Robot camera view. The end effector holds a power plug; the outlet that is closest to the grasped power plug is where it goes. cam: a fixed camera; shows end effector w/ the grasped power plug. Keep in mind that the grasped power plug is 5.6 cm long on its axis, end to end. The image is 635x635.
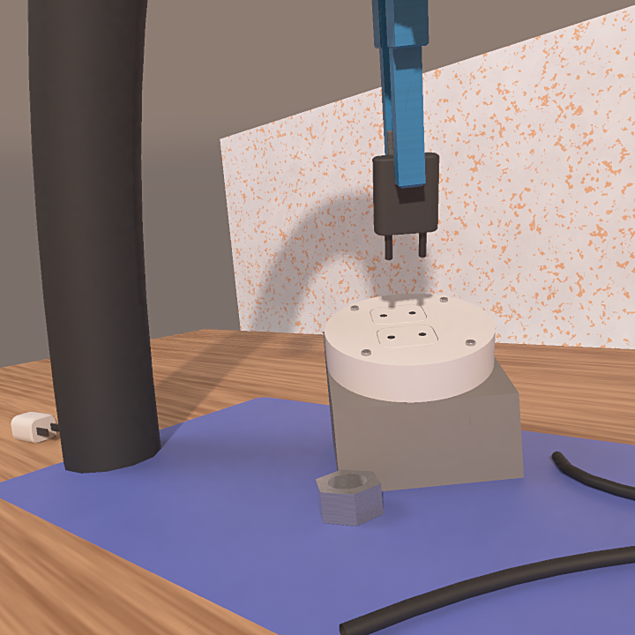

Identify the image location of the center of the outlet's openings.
(406, 335)
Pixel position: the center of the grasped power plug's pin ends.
(405, 258)
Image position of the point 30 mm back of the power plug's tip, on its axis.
(405, 205)
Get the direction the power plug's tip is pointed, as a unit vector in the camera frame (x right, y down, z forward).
[0.06, 0.91, 0.40]
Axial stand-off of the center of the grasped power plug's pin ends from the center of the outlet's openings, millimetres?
52.2 mm
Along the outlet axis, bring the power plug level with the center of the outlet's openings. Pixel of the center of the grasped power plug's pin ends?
(407, 341)
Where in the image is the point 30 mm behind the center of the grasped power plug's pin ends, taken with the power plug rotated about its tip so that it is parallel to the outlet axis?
(404, 205)
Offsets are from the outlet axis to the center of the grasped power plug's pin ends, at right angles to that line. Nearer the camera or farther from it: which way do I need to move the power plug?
Farther from it.
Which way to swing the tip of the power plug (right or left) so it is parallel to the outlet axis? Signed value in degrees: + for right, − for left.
1
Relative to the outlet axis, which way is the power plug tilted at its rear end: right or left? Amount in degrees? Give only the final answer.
right, 1 deg
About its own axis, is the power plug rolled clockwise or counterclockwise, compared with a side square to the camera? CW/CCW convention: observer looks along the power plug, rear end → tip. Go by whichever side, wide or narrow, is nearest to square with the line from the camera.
counterclockwise
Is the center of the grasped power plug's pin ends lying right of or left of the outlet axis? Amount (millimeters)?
right, 0.6 mm
